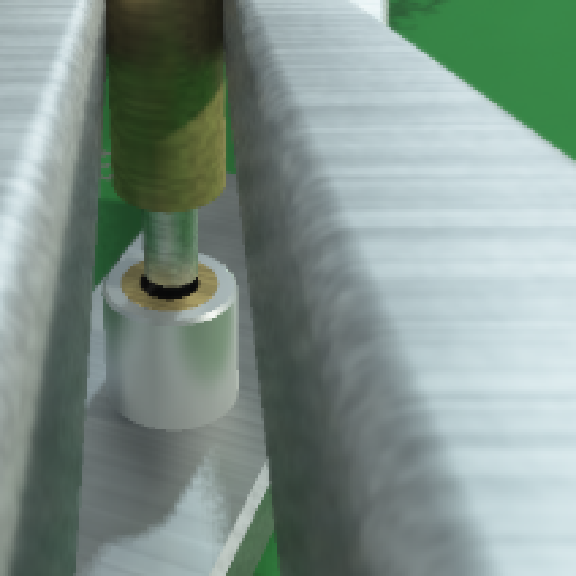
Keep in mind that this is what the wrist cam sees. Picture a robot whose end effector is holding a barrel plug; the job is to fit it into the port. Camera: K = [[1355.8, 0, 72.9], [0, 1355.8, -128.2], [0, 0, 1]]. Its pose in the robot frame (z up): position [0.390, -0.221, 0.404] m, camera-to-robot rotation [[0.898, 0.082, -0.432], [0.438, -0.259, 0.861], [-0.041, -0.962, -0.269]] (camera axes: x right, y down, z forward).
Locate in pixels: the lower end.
(171, 277)
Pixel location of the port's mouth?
(169, 283)
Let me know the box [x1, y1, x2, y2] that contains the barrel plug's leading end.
[152, 265, 190, 288]
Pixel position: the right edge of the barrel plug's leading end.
(190, 276)
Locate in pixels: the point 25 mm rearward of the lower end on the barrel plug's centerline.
(165, 51)
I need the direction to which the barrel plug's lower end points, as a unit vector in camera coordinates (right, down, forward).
[0.05, 0.95, 0.32]
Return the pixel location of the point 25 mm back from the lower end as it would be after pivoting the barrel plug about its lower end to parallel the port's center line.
(165, 45)
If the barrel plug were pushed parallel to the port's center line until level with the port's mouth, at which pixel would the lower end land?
(171, 279)
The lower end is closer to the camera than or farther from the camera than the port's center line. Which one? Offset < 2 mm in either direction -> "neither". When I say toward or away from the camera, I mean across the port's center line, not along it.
neither
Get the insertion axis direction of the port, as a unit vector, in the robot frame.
[0.00, 0.00, -1.00]
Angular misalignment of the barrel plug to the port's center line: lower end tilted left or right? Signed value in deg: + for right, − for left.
0
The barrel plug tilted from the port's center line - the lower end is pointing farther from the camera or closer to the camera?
farther
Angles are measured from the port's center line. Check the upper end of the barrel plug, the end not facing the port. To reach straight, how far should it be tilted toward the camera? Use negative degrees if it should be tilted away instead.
-3°
